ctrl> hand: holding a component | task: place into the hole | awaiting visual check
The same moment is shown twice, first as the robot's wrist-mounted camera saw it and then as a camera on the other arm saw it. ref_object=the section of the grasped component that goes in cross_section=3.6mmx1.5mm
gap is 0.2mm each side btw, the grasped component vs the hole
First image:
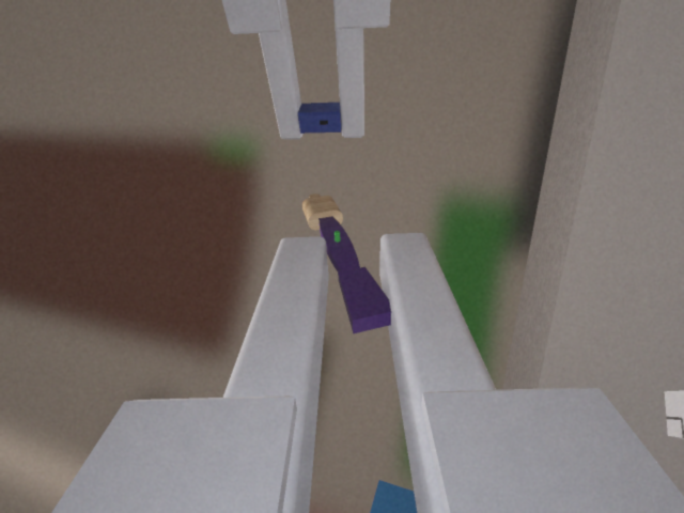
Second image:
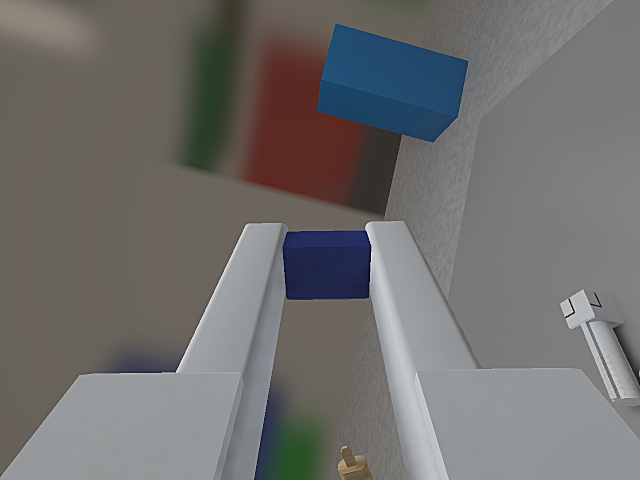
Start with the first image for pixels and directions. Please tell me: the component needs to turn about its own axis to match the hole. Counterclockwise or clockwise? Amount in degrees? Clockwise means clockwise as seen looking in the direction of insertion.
Unclear from this view: somewhere between 4° clockwise and 24° counterclockwise. I'd look again from closer, or from another side.

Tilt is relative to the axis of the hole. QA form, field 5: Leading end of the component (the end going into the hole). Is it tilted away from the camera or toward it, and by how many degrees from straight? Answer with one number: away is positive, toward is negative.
14°

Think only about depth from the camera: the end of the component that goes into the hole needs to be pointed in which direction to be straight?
Toward the camera

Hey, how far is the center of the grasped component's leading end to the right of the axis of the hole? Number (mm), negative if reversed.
3.2

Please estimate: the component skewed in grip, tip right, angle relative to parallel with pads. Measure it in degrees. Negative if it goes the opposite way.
-15

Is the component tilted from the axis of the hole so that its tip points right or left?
Left

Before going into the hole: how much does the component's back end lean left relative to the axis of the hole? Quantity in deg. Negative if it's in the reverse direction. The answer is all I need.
-15

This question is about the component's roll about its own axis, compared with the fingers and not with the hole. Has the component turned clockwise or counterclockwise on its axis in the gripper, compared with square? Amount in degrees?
Can't tell exactly from this view: probably between 21° clockwise and 8° counterclockwise. A closer look or another angle would help.
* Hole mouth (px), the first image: (323,122)
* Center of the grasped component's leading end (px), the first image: (313,195)
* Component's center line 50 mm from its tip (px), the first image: (350,272)
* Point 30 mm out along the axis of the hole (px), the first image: (317,147)
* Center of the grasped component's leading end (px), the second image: (344,447)
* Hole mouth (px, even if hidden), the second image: (335,291)
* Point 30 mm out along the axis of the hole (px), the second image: (336,371)
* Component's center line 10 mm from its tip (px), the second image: (352,466)
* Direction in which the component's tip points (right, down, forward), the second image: [-0.33, -0.91, -0.26]
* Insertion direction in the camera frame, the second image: [-0.02, -0.91, -0.41]
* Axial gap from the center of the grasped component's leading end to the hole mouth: 68.4 mm
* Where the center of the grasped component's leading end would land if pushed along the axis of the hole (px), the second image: (346,290)
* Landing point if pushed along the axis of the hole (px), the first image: (330,123)

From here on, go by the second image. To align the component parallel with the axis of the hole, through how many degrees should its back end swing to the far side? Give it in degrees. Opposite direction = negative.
8

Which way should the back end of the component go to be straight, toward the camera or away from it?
Away from the camera, by 8°.
